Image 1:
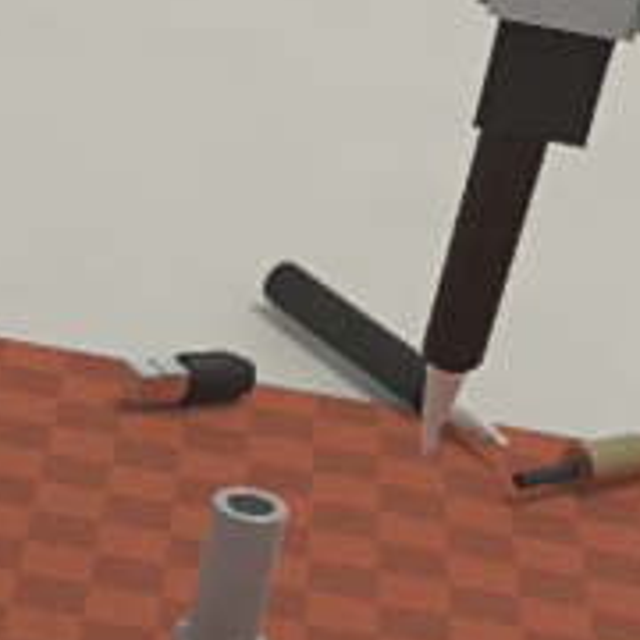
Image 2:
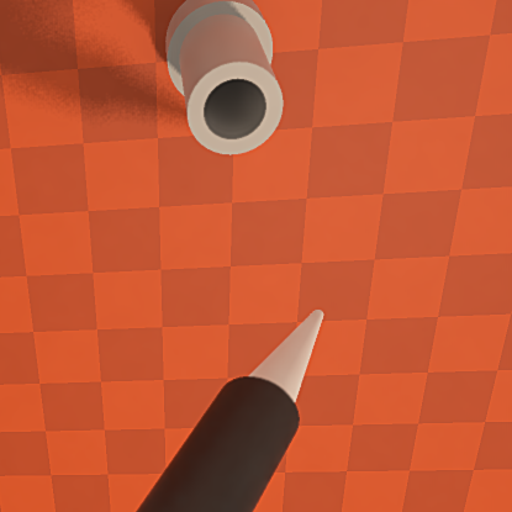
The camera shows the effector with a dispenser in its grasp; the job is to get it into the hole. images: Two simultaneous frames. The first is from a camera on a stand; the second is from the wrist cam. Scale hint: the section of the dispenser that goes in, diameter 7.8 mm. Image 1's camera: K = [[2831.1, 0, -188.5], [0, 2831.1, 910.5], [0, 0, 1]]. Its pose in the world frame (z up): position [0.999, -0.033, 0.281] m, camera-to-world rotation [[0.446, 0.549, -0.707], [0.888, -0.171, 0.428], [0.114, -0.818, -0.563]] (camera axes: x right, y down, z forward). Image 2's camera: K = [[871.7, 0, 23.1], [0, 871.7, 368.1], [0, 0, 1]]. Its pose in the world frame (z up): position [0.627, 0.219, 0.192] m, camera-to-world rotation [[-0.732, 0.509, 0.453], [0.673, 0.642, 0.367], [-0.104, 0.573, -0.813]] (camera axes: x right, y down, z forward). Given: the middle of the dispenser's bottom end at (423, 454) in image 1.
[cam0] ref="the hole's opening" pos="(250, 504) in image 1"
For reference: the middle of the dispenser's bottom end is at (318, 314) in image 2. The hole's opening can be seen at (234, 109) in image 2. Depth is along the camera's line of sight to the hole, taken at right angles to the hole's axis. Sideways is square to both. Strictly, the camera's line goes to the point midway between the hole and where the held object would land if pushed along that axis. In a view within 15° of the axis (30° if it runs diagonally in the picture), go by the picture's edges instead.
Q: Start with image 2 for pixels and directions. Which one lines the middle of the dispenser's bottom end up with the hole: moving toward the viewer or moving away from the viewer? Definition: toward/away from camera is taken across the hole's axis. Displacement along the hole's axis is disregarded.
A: toward
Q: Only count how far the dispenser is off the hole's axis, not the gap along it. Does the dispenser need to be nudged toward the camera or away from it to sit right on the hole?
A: Toward it
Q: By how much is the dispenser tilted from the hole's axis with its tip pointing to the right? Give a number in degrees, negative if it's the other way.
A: 23.3
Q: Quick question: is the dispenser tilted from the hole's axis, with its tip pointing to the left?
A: no
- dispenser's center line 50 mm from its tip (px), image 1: (481, 252)
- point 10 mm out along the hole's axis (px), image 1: (262, 452)
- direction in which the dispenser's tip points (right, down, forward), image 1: [0.00, 0.51, 0.86]
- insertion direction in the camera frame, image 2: [0.10, -0.57, 0.81]
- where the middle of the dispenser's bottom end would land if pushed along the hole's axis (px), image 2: (307, 281)
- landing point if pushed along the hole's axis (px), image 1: (410, 504)
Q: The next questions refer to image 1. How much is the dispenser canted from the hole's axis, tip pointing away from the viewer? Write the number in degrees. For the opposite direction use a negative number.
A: 25.3
